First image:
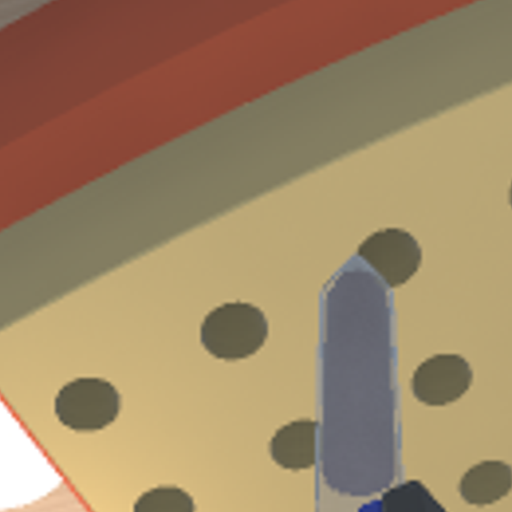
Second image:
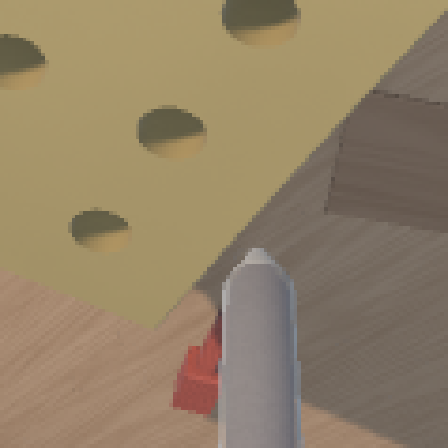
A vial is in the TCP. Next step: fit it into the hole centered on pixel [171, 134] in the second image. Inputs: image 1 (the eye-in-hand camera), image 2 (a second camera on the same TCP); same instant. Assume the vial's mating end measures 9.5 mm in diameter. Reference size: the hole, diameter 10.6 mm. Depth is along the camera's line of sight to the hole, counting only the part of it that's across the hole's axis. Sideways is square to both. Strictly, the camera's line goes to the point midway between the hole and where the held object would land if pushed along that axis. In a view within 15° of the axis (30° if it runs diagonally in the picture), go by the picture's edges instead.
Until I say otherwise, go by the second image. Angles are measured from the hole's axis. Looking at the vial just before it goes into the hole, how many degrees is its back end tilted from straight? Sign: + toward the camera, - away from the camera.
+13.1°

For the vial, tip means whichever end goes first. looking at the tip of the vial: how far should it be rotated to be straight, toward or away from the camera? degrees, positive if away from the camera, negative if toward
-13.1°

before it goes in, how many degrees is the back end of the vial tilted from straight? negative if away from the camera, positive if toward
+13.1°

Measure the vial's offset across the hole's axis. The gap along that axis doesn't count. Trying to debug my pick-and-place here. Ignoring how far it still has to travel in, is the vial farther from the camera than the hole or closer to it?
Farther

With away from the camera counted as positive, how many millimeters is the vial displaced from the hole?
1 mm

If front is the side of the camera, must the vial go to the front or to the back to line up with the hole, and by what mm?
To the front, 1 mm.

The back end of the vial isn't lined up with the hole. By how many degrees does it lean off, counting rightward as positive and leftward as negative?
+4.0°

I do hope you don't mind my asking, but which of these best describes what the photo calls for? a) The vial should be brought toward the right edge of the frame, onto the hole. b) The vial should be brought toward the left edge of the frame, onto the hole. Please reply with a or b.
b
